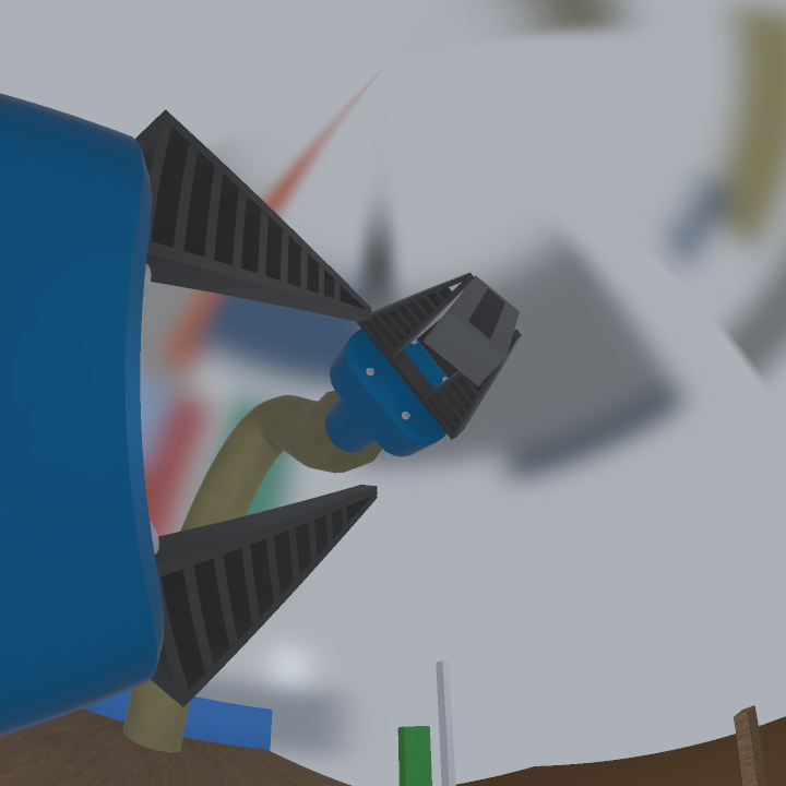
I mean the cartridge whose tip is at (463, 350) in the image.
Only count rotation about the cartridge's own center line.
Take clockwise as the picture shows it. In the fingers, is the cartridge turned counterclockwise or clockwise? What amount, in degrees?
Counterclockwise, 9°
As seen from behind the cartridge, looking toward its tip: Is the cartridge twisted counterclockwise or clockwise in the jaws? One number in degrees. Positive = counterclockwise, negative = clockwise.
-9
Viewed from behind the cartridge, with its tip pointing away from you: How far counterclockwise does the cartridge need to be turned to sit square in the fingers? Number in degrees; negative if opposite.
+9
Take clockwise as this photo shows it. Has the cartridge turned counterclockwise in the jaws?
Yes
